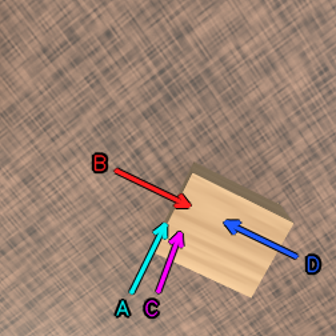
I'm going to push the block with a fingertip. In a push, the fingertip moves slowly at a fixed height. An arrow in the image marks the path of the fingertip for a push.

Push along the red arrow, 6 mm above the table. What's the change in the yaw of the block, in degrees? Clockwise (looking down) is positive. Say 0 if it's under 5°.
0
